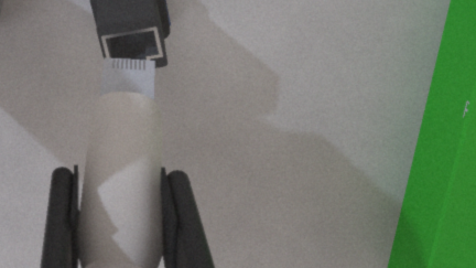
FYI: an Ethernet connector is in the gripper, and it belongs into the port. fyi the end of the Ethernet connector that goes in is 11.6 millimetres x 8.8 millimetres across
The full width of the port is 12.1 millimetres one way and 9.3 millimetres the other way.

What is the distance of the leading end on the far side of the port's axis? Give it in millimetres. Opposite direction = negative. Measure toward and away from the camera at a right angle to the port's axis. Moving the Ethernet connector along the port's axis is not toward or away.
0.5
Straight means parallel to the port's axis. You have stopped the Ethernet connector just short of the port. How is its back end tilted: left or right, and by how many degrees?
Left, 4°
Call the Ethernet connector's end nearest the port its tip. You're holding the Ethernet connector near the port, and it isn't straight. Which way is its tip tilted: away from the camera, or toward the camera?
toward
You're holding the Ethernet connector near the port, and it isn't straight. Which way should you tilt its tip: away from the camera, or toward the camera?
away
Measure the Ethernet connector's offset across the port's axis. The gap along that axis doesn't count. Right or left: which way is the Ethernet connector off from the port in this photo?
It's off to the left.
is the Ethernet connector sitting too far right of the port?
no
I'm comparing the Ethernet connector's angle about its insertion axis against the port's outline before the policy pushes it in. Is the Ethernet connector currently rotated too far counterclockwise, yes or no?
No.
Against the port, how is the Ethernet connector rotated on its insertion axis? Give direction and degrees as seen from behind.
Clockwise 12°
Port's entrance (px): (132, 46)
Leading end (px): (129, 69)
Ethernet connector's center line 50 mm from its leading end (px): (118, 251)
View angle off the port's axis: 32 degrees
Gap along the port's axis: 9.5 mm
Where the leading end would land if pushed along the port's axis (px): (127, 48)
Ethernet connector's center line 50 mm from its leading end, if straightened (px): (138, 237)
